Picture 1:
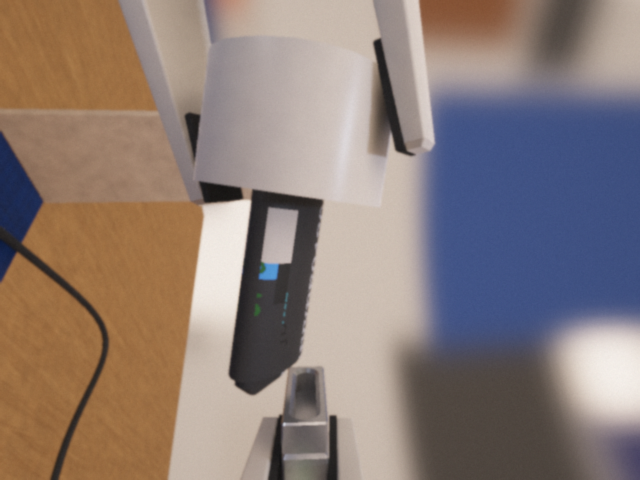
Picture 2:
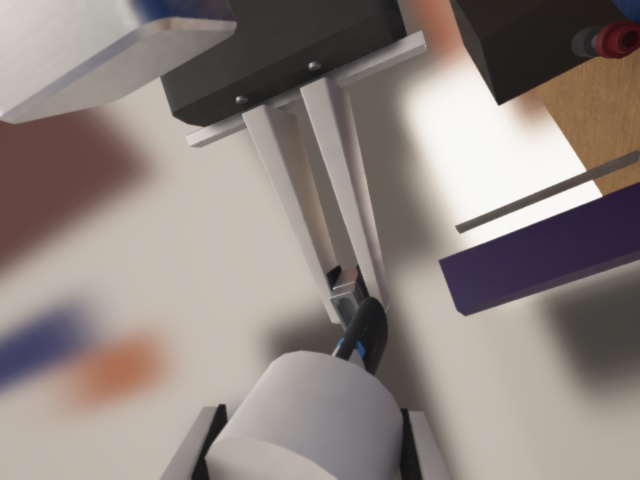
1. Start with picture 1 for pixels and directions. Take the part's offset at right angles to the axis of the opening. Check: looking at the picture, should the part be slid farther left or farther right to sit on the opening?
Farther right
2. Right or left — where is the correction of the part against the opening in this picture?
Right
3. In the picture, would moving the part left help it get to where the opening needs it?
No
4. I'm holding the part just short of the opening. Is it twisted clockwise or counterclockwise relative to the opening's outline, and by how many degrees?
Clockwise, 25 degrees.
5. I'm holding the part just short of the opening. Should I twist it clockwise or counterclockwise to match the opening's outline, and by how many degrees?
Counterclockwise, 25 degrees.
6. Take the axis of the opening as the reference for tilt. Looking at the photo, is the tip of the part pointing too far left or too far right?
It's pointing too far left.
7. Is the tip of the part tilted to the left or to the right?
The tip is tilted to the left.
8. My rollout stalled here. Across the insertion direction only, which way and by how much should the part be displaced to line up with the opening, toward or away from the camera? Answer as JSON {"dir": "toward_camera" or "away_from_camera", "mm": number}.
{"dir": "away_from_camera", "mm": 2.1}
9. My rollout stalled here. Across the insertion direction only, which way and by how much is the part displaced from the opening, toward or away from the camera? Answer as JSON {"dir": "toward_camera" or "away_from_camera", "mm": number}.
{"dir": "toward_camera", "mm": 2.1}
